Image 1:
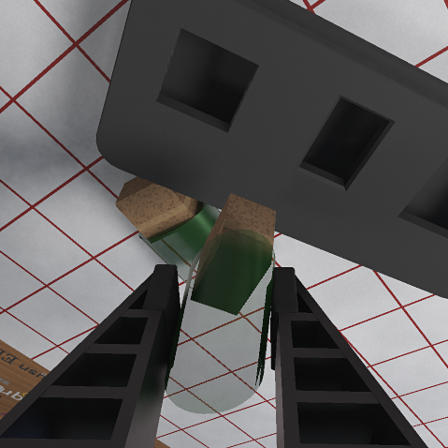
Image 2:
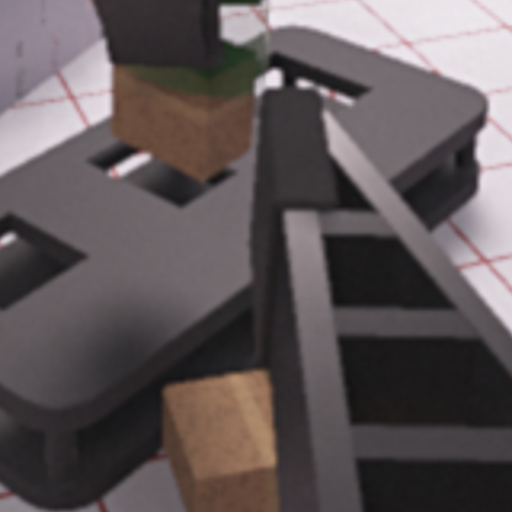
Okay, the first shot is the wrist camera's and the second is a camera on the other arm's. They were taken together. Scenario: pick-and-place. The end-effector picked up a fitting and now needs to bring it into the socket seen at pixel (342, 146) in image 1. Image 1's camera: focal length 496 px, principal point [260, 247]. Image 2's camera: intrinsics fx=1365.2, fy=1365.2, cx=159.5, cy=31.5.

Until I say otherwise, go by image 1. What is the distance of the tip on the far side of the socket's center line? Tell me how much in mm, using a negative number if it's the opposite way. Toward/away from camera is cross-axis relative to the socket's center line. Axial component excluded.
12.0
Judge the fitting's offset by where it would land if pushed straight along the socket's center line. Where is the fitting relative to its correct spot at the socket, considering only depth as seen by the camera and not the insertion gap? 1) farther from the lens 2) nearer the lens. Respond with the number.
1
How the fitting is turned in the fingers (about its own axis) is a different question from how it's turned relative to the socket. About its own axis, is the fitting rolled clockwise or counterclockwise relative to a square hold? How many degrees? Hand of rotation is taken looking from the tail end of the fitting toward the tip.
clockwise, 22.6°
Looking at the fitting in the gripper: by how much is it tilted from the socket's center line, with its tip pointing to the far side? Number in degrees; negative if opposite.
-2.1
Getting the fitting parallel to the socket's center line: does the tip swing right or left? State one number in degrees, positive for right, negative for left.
-1.0
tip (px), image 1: [238, 227]
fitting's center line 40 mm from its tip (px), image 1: [218, 346]
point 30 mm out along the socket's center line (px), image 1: [350, 206]
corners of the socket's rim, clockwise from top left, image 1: [340, 98], [390, 123], [344, 188], [298, 168]
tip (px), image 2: [179, 144]
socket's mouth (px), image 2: [160, 166]
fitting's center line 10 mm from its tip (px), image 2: [182, 97]
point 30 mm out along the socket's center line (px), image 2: [161, 39]
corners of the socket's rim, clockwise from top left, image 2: [90, 160], [142, 131], [232, 172], [180, 205]
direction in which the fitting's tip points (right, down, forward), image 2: [-0.03, 0.88, 0.47]
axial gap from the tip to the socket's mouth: 24.7 mm
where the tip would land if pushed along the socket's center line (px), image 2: [179, 256]
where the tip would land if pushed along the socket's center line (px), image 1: [245, 178]
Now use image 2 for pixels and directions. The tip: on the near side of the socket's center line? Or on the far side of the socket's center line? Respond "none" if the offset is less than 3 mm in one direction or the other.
near side
